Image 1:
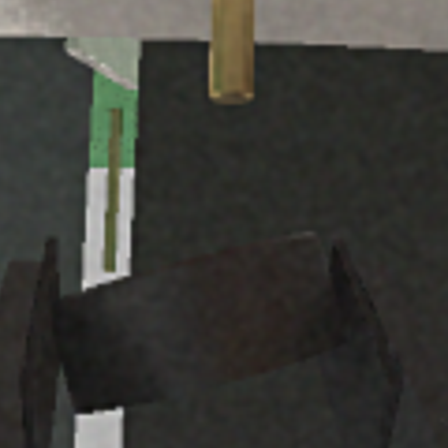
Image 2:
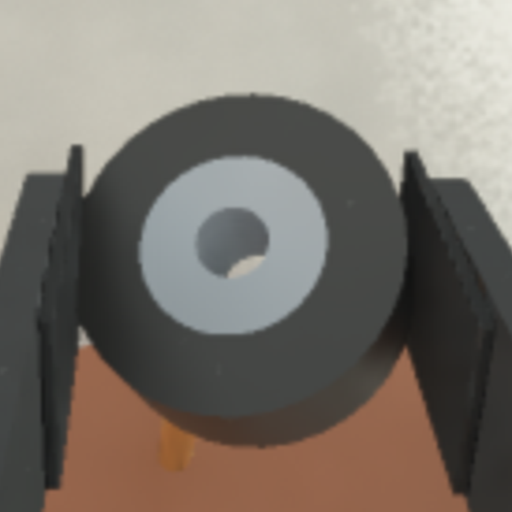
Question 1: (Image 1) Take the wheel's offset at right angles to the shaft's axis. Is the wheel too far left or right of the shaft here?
left
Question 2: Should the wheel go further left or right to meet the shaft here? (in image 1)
right
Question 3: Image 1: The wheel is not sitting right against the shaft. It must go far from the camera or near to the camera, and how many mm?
Far from the camera, by 0.9 mm.
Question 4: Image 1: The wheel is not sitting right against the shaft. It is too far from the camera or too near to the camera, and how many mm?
Too near to the camera, by 0.9 mm.
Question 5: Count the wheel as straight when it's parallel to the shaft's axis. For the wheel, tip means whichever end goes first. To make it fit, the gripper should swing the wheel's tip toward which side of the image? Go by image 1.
Right
